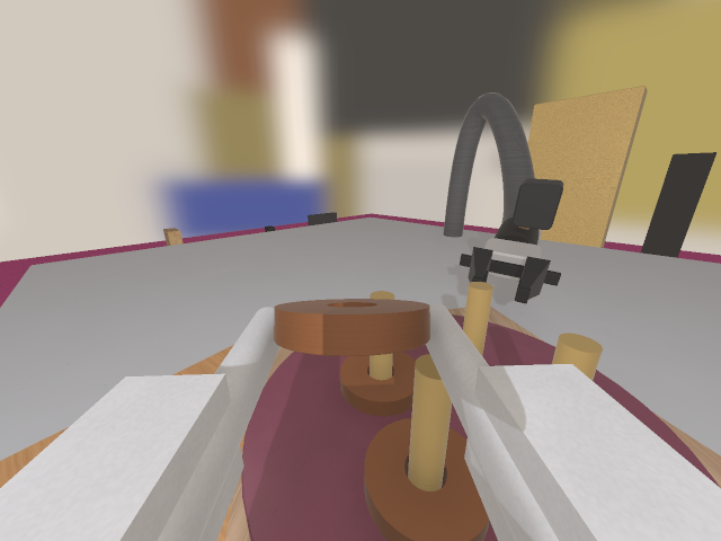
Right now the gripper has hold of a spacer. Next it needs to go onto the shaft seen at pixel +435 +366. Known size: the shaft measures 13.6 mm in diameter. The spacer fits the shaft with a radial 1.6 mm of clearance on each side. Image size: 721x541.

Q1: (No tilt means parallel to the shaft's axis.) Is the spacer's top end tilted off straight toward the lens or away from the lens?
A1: Away from the lens, 20.0 degrees.
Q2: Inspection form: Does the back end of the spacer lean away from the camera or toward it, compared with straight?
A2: The back end leans 20.0° away from the camera.
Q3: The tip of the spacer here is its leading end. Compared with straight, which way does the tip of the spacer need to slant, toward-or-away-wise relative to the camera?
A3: Away from the camera
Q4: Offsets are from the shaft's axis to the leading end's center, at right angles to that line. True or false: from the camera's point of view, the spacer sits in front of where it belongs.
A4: True
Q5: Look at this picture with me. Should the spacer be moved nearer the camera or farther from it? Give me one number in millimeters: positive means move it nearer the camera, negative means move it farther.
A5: -4.5 mm
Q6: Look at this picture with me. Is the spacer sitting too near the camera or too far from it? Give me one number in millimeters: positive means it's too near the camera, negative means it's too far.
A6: +4.5 mm
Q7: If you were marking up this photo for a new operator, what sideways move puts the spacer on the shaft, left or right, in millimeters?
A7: Right, 27.7 mm
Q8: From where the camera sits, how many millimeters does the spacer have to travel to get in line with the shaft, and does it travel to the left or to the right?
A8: 27.7 mm, to the right
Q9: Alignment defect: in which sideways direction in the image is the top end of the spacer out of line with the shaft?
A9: Left
